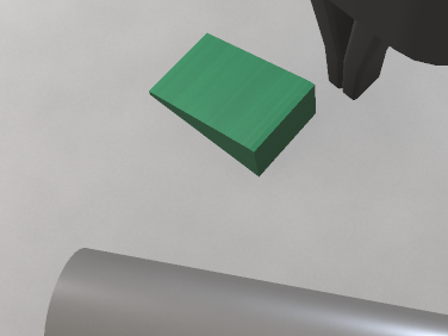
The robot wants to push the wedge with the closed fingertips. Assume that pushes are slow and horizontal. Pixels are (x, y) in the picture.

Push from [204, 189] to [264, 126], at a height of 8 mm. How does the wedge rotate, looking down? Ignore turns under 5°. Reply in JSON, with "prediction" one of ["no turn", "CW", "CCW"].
{"prediction": "CCW"}
